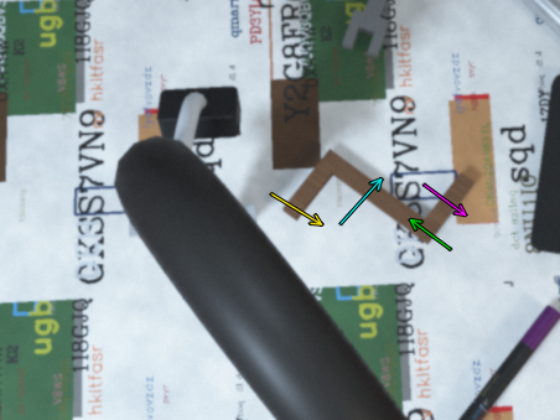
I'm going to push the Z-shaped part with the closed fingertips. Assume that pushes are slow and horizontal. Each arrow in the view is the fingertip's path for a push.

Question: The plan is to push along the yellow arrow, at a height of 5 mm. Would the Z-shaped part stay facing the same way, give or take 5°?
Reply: No
